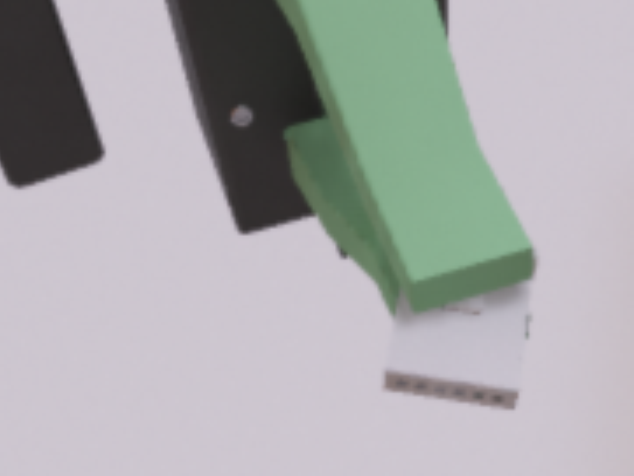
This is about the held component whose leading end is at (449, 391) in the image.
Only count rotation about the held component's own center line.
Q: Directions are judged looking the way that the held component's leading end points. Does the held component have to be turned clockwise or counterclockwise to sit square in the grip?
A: clockwise
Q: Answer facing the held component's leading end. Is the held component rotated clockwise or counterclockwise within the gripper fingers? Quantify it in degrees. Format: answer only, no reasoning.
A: clockwise, 6.4 degrees
